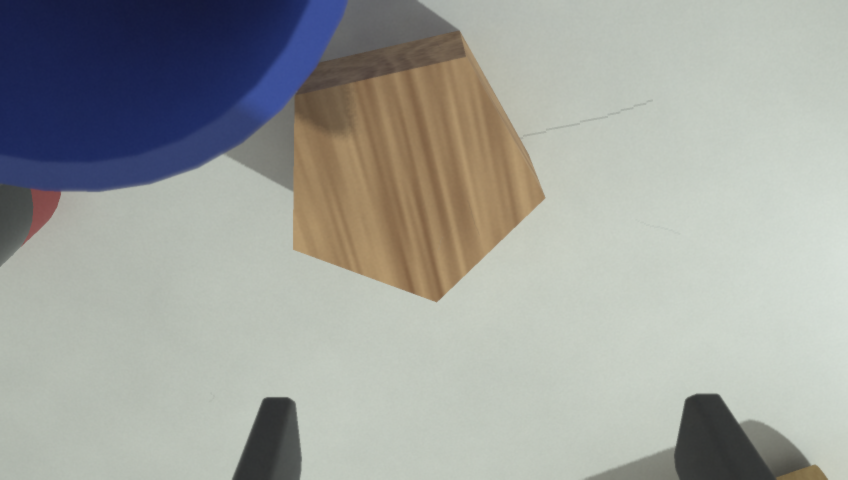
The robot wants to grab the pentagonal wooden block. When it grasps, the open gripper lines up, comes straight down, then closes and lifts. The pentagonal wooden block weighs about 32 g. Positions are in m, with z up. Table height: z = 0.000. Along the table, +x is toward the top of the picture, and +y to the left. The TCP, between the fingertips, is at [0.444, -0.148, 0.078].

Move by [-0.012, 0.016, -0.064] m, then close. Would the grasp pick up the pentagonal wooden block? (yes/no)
no

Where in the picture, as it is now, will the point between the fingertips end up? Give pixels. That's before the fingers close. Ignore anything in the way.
[399, 288]

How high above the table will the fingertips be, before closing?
0.014 m
